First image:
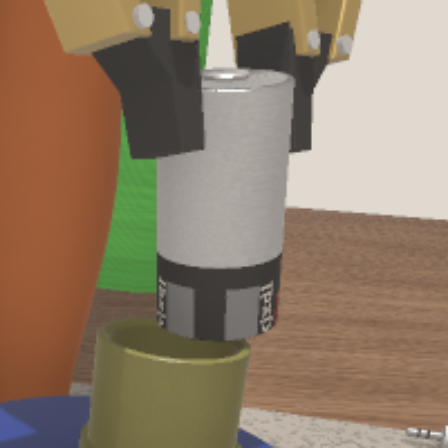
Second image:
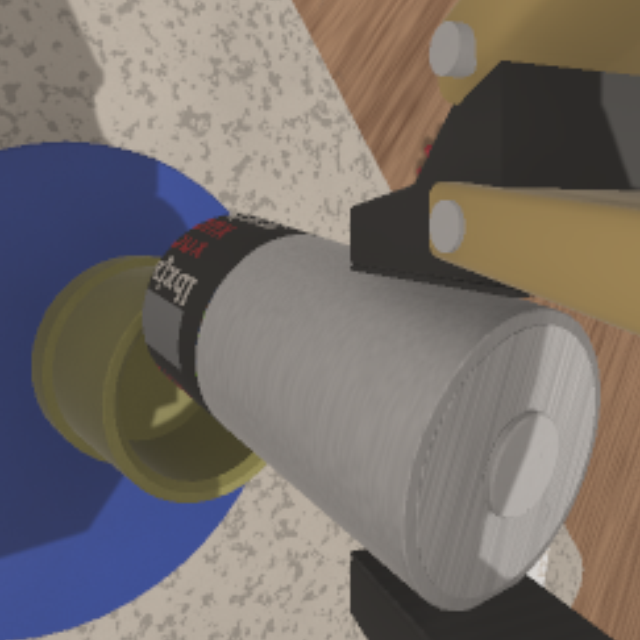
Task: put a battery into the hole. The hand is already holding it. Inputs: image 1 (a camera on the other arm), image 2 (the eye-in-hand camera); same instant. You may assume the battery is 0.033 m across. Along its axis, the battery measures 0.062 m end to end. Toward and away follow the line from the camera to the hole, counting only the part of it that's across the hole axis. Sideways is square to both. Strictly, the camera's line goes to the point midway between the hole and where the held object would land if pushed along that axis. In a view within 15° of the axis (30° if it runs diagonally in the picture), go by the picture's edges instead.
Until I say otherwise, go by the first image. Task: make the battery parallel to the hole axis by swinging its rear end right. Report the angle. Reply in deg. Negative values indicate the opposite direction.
6.1
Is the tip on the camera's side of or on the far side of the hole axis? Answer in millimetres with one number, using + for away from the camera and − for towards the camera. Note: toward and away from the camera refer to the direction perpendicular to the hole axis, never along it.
11.7
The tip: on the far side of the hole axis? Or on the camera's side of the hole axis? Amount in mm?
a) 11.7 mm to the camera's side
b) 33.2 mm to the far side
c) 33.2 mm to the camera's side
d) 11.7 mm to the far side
d
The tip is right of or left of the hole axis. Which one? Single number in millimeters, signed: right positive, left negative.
10.7
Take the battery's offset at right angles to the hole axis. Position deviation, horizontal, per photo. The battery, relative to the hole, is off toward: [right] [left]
Right
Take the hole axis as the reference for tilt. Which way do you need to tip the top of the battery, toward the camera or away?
away
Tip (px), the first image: (216, 318)
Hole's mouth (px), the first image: (174, 337)
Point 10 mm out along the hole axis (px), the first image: (178, 300)
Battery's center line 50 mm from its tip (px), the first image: (223, 126)
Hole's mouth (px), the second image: (214, 387)
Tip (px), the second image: (228, 303)
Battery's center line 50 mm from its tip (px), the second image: (437, 418)
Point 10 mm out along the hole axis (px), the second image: (242, 400)
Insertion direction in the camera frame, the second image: [-0.59, 0.00, 0.80]
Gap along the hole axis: 3.6 mm
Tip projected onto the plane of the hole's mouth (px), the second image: (218, 301)
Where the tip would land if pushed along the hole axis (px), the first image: (214, 331)
